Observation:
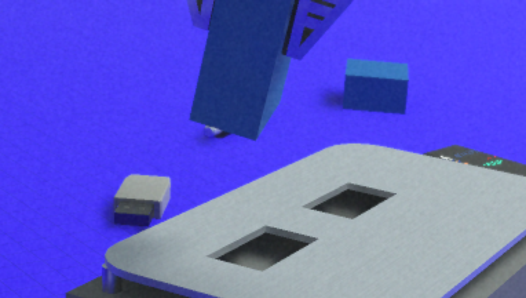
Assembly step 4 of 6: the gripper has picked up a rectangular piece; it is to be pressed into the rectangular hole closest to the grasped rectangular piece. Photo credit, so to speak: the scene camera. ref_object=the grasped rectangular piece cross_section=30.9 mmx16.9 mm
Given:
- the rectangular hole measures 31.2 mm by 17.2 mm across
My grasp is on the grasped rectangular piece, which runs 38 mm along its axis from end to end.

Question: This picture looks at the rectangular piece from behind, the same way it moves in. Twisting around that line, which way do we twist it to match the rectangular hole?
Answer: Clockwise.
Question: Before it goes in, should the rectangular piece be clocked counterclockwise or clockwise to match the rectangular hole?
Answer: clockwise
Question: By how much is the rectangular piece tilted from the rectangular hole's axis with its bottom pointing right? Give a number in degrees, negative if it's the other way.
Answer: -11
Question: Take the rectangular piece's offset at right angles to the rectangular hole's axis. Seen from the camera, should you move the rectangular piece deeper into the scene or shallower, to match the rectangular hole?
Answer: Deeper
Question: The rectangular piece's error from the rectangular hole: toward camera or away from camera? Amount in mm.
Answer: Toward camera, 3.7 mm.
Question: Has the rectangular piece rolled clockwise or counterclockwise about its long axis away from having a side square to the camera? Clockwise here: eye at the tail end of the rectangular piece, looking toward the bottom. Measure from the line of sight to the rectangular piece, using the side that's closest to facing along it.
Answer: Clockwise
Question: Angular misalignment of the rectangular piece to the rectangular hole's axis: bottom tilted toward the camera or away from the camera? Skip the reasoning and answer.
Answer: Away
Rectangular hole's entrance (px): (264,247)
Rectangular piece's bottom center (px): (236,110)
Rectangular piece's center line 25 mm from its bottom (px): (259,16)
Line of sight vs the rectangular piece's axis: 69 deg
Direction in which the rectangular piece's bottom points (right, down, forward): [-0.27, 0.83, 0.48]
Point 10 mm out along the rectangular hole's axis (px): (266,211)
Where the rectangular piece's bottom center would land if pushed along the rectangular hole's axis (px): (230,250)
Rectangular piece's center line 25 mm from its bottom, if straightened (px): (240,10)
